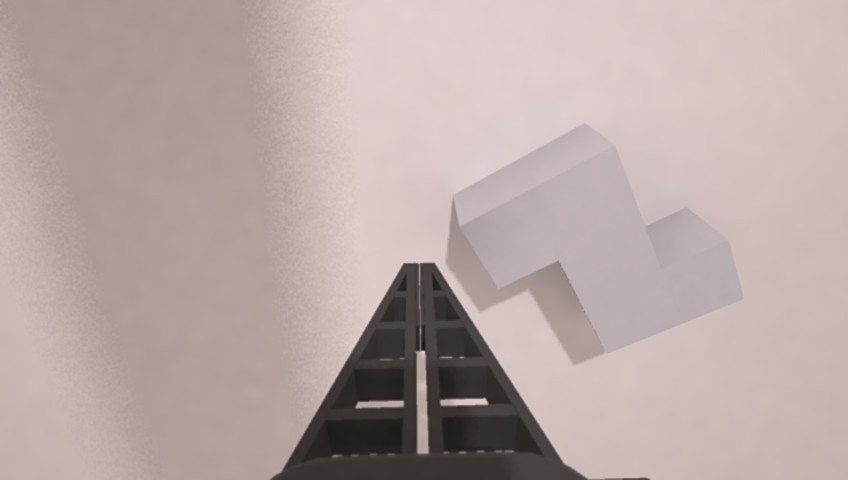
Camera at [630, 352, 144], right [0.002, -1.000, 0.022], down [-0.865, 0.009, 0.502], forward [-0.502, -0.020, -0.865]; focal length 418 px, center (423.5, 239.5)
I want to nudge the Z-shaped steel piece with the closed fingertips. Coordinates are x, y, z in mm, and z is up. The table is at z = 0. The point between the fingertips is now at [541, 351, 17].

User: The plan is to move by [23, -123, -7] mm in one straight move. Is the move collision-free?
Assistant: No
